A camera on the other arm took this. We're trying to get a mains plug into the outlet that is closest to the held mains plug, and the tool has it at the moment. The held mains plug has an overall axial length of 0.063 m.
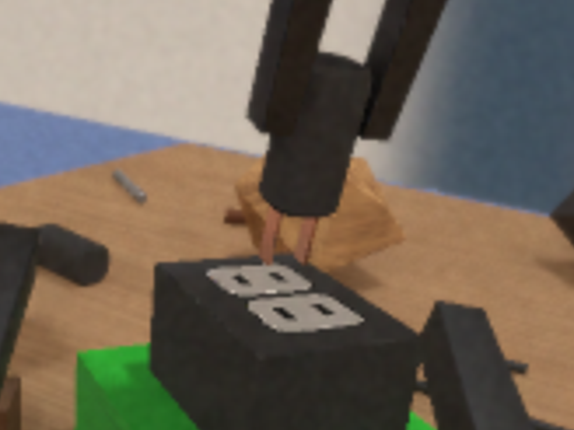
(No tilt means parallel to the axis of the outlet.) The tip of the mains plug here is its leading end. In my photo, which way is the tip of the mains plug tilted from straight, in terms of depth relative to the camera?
Away from the camera

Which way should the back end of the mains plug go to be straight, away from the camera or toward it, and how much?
Away from the camera, 6 degrees.

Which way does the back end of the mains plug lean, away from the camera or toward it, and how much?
Toward the camera, 6 degrees.

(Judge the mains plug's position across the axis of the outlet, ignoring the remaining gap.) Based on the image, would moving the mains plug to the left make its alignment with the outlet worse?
No

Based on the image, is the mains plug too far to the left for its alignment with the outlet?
No

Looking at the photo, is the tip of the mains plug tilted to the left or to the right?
To the left.
